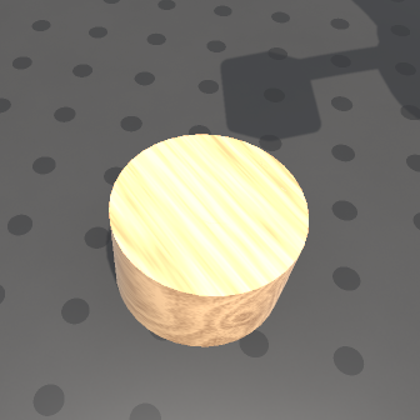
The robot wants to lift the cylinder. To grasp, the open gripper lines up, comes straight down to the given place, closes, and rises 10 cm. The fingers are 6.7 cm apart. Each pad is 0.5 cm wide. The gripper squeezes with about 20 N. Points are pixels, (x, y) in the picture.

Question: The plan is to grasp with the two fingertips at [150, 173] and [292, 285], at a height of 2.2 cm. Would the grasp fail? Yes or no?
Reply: No
